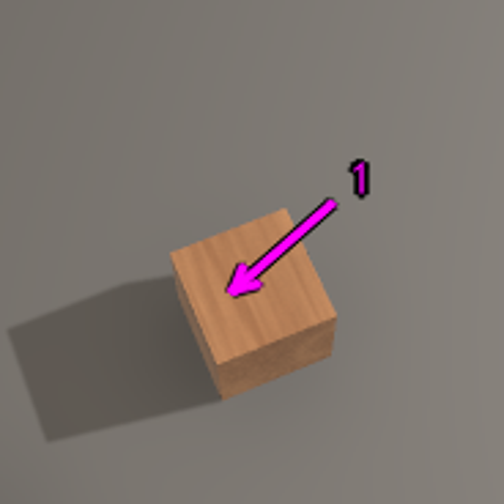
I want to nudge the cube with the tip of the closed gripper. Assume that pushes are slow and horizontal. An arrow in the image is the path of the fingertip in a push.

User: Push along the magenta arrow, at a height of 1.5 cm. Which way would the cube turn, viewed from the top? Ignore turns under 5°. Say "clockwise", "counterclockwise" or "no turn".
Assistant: counterclockwise
